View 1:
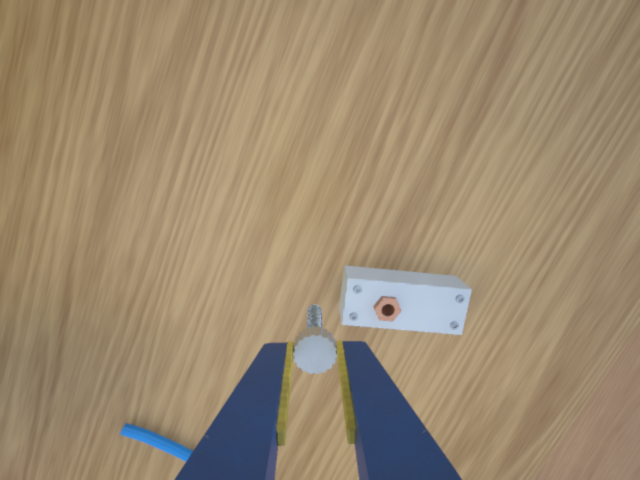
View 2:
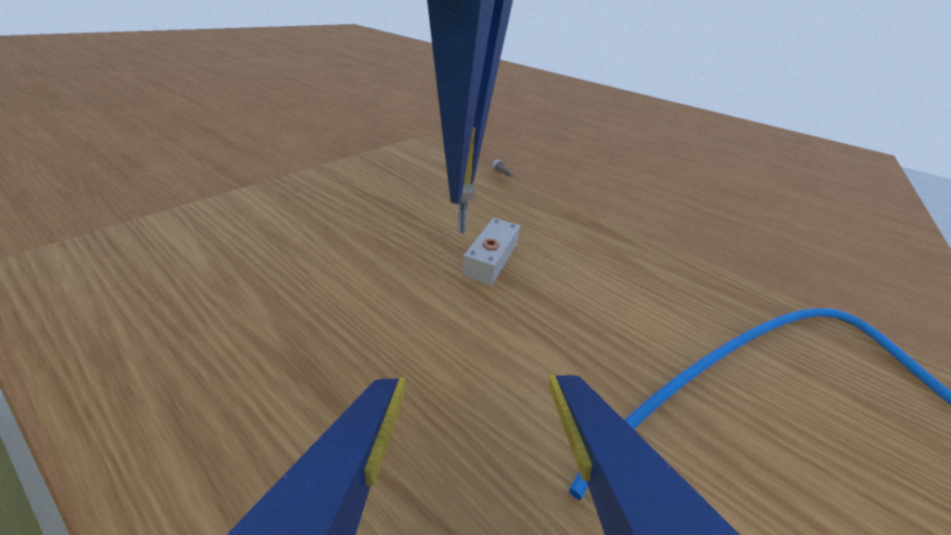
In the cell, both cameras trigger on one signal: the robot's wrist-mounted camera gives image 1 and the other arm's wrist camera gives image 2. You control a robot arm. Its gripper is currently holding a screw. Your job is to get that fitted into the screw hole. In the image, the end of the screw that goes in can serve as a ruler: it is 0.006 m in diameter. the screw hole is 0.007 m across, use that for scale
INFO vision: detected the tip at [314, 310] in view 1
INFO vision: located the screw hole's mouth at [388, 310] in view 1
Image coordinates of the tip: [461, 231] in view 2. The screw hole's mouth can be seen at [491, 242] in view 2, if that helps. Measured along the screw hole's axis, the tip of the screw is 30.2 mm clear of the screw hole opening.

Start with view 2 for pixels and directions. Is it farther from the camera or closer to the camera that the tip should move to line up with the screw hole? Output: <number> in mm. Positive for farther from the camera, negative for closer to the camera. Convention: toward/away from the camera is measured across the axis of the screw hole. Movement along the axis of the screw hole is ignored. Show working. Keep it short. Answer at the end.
View 2: tip at [461, 231], screw hole at [491, 242]
View 1: tip at [314, 310], screw hole at [388, 310]
Let g be the gap along the axis, d the offset away from view 2's camera, and s the offset to the right in view 2
s ≈ -23.1 mm
In view 2 it looks 5.0 mm out along the axis: 0.82 g + 0.57 d + 0.03 s = 5.0
In view 1 it looks -27.5 mm across the axis (right is positive): 0.98 d - 0.22 s = -27.5
Solving: g = 30.1 mm, d = -33.2 mm
=> +33.2

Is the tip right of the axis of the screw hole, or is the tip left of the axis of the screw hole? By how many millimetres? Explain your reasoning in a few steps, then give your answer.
Tip at [461, 231], screw hole at [491, 242]
Gap along the axis ≈ 30.2 mm
Pushed straight in, it lands at [458, 265]
Its miss has a component of 29.7 px left
Scale that way ≈ 1.29 px/mm
Offset = 29.7 / 1.29 = 23.0 mm
=> 23.0 mm left

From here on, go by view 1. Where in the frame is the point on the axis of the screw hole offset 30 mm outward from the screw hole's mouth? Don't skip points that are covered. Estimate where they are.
[402, 340]

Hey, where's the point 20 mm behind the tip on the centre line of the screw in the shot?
[314, 334]

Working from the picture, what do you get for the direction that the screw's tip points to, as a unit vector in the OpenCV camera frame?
[-0.02, -0.24, 0.97]

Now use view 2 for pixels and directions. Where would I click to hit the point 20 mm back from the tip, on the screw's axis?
[462, 205]

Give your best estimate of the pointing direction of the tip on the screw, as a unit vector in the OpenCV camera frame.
[-0.10, 0.76, 0.64]

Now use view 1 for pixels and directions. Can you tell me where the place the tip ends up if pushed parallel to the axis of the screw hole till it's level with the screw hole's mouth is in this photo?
[314, 284]
